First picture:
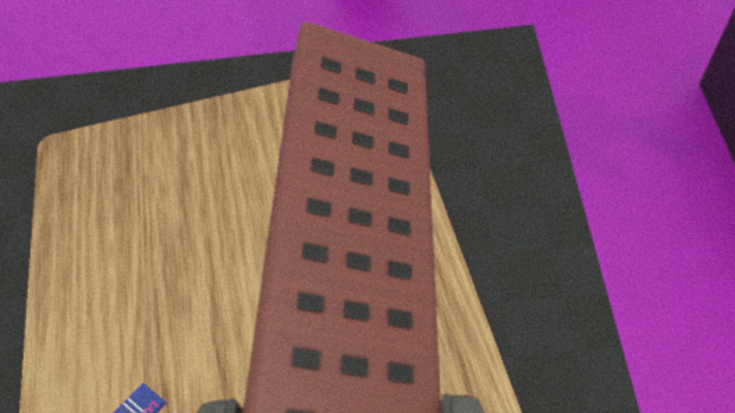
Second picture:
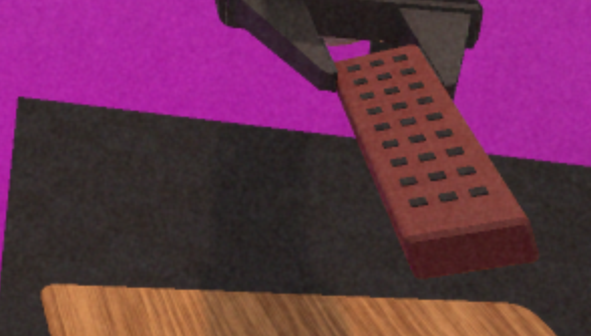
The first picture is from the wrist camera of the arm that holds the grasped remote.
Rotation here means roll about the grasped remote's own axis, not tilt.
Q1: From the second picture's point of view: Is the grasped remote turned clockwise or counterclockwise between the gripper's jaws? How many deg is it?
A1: counterclockwise, 21°
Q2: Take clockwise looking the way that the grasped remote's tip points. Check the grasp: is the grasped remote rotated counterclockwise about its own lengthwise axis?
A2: no
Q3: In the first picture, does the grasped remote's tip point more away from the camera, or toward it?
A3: away
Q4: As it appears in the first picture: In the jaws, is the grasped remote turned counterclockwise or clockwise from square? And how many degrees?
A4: clockwise, 21°
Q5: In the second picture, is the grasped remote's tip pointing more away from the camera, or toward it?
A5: toward
